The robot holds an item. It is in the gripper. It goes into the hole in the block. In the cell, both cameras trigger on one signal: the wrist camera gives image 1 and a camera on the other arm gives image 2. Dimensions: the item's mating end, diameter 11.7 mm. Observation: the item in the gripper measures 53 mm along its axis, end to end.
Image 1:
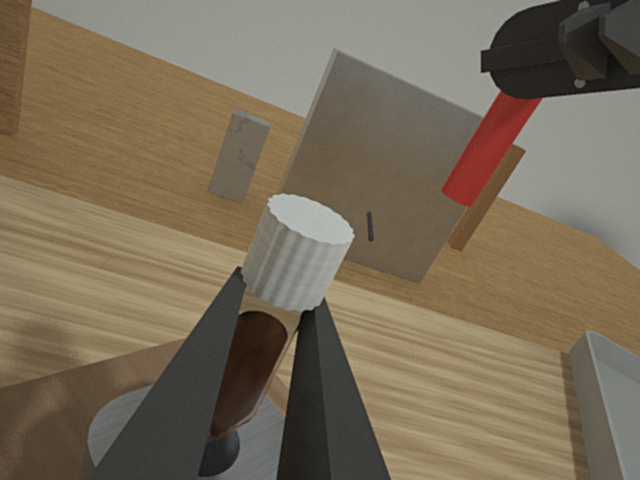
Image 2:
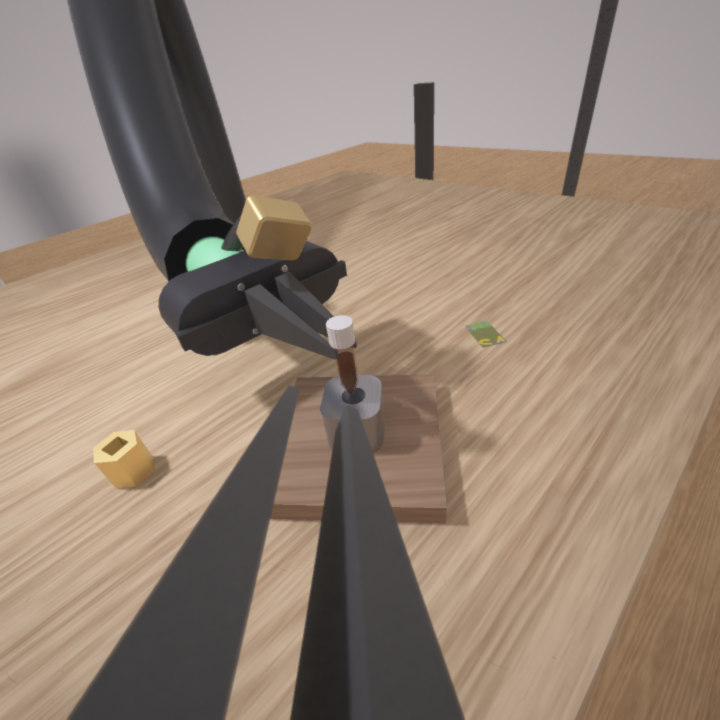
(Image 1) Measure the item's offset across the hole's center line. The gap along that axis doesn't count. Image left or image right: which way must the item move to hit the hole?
Image left
